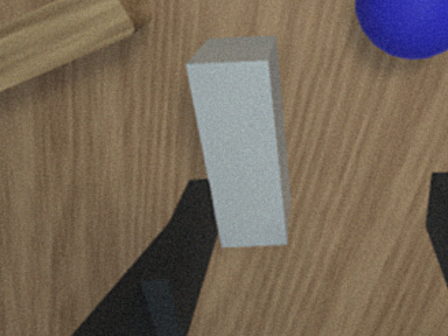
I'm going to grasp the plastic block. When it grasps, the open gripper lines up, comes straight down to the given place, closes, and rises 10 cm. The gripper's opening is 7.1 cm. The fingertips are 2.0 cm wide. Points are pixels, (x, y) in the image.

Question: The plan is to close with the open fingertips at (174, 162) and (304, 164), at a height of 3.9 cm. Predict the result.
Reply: It's held firmly, and lifts cleanly.
